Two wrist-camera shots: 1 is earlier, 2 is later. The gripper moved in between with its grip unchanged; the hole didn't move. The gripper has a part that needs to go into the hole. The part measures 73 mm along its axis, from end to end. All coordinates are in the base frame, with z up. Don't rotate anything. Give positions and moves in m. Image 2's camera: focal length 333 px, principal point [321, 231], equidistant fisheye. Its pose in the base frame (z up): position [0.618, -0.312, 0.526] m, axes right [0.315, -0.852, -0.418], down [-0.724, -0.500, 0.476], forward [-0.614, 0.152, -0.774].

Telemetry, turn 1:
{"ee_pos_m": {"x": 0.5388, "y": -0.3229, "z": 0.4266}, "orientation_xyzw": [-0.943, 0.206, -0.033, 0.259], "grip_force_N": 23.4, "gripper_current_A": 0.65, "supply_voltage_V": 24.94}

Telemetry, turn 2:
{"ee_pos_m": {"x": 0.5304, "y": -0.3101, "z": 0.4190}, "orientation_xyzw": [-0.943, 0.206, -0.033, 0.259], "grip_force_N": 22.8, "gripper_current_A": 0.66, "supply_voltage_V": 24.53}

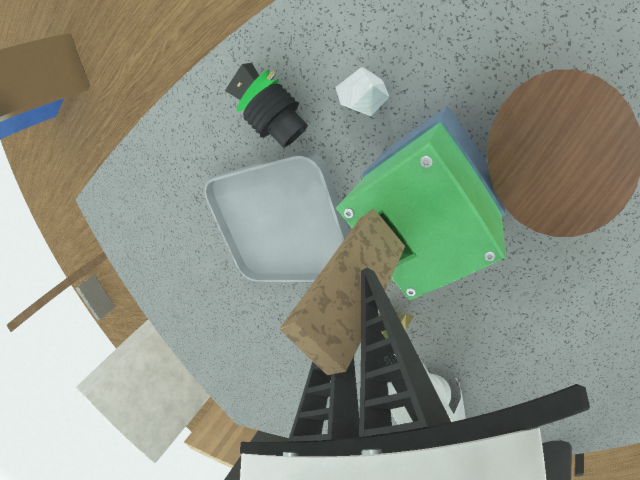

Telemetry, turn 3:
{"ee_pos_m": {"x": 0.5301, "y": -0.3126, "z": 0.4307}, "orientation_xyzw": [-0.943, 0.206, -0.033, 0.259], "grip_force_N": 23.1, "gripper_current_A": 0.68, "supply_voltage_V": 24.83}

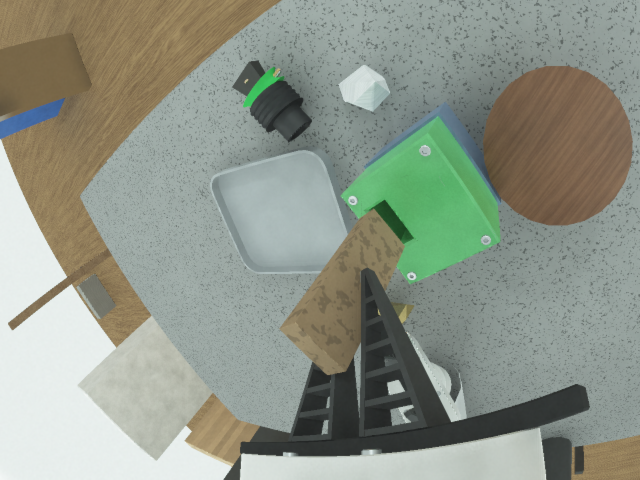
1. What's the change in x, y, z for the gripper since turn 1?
{"x": -0.0087, "y": 0.0103, "z": 0.0041}

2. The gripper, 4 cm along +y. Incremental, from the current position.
{"x": 0.0000, "y": 0.0400, "z": 0.0000}
